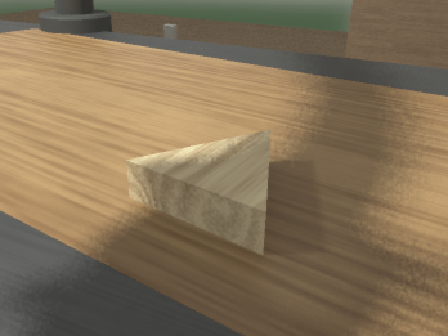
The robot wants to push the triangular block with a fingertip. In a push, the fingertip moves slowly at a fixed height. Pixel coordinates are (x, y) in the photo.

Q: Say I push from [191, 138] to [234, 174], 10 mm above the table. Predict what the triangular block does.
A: It slides, and turns clockwise by about 20° (seen from above).
